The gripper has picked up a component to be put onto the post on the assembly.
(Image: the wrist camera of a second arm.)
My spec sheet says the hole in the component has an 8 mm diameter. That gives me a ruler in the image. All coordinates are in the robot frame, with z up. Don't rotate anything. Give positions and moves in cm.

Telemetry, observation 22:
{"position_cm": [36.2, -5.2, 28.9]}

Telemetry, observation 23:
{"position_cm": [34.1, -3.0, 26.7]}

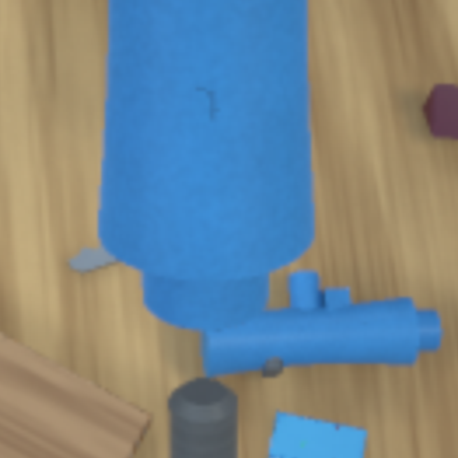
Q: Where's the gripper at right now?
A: [34.1, -3.0, 26.7]
